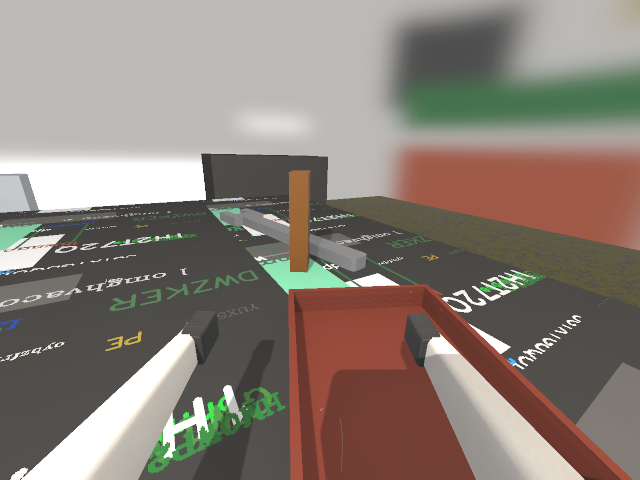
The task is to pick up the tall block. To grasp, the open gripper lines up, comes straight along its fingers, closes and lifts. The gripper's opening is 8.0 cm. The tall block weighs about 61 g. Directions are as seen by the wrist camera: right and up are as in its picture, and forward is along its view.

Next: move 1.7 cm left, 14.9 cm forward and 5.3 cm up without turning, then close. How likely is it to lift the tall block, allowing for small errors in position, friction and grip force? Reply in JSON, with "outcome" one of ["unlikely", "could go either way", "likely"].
{"outcome": "could go either way"}

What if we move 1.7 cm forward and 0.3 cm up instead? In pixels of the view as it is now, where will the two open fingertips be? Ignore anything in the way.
[231, 307] and [394, 309]

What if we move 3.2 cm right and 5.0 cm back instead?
[273, 391] and [605, 393]
